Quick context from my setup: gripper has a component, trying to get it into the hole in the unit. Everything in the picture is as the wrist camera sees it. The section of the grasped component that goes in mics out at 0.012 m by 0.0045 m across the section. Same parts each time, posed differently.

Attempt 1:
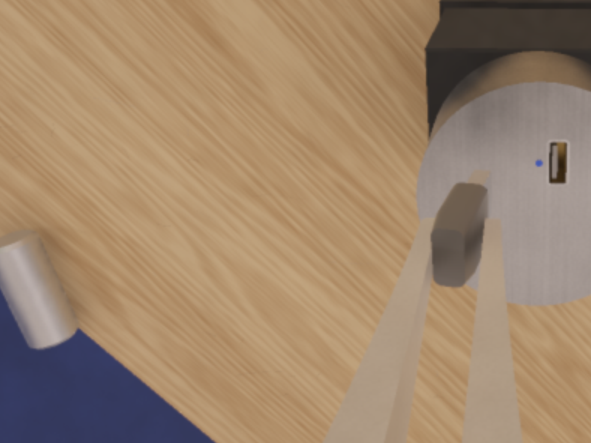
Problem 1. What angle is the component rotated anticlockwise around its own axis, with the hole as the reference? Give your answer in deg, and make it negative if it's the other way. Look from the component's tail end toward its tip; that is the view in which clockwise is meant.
0
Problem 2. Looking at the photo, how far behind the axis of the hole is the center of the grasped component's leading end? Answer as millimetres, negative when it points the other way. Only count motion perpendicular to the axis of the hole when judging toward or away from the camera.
-1.4
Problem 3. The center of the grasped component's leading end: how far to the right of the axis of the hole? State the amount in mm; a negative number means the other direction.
-19.7
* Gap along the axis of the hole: 21.8 mm

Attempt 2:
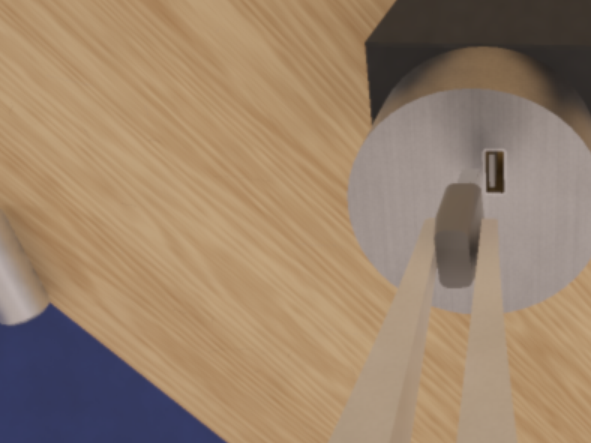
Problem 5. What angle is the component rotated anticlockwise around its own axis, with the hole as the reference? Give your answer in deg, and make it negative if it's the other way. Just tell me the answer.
4
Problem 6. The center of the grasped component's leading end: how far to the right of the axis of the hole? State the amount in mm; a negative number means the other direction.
-4.9
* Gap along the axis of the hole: 10.3 mm

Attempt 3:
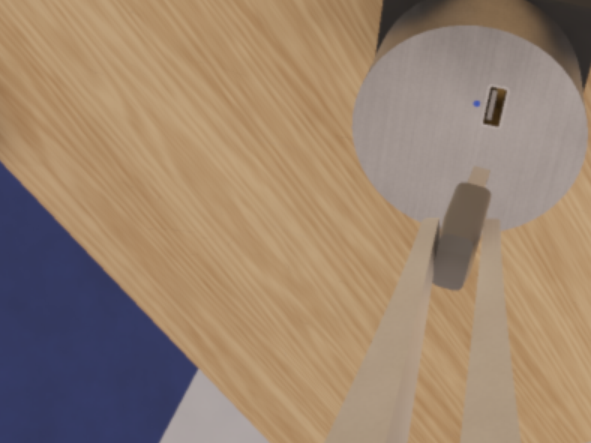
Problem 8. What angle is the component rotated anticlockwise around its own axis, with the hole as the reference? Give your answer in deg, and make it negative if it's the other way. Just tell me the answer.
-1
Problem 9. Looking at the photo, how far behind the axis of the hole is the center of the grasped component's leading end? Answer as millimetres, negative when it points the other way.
5.1
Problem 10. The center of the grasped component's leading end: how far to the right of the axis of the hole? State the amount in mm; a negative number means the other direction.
-2.3
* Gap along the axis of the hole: 36.0 mm

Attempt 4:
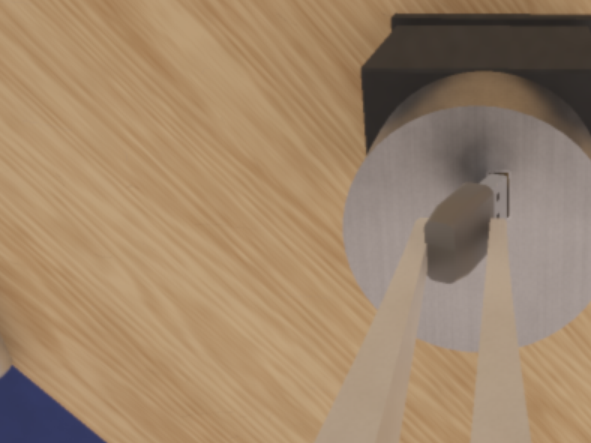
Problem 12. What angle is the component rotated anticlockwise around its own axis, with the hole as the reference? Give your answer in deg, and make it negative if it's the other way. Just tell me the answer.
0
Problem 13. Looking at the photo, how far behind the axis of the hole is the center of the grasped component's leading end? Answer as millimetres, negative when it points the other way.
-0.1
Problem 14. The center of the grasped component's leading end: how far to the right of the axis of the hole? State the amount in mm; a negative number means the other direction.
0.0
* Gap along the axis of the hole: 1.0 mm

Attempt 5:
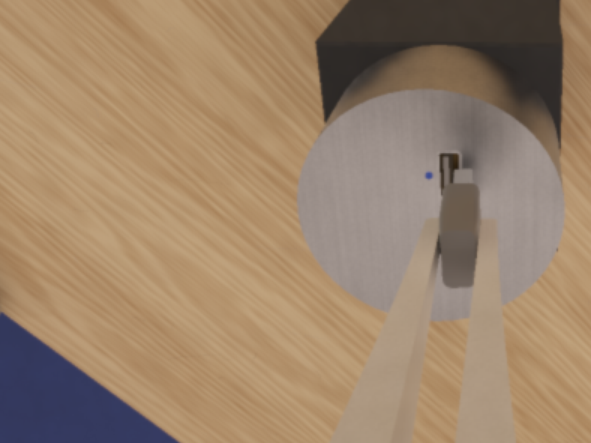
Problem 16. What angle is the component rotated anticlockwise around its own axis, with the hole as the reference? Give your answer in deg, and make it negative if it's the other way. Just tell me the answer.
1
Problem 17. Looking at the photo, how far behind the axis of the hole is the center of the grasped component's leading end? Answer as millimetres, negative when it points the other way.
1.2
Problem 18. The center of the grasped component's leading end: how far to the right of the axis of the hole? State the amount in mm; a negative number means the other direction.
4.2
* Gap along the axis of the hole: 4.4 mm

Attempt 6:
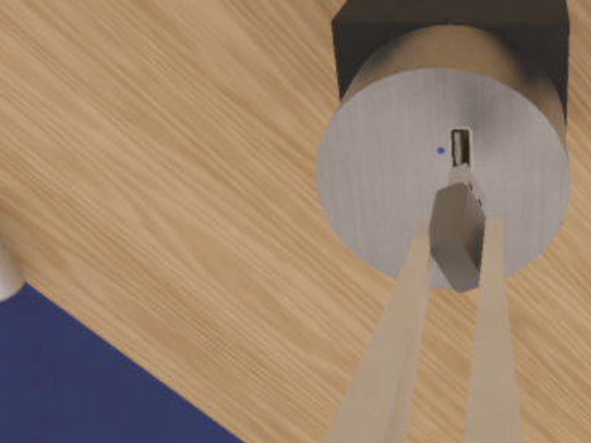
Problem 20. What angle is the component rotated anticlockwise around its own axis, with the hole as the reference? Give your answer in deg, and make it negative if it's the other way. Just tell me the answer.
24
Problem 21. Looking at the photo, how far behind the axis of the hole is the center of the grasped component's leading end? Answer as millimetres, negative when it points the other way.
1.0
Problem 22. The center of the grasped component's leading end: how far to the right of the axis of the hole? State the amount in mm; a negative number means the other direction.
3.4
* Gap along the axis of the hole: 15.2 mm

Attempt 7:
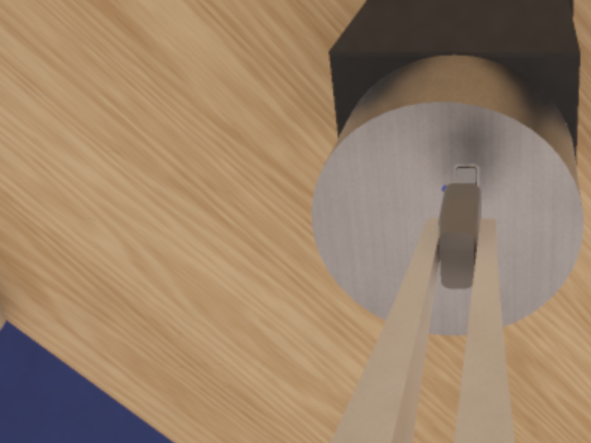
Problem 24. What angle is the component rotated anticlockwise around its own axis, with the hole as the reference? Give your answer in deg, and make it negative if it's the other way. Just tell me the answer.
0
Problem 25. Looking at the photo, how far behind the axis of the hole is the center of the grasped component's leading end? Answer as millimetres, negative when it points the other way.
0.0
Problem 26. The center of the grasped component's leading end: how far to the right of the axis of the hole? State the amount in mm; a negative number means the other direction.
0.0
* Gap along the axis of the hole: 0.1 mm

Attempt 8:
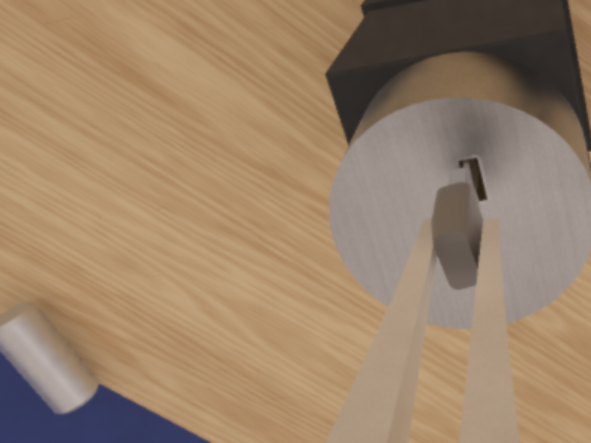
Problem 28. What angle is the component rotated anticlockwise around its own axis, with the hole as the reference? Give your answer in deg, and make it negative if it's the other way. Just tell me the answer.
5
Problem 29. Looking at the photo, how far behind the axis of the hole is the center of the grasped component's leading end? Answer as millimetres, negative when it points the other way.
1.0
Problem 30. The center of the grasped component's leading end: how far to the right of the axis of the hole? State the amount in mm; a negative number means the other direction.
-1.6
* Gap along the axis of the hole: 3.0 mm
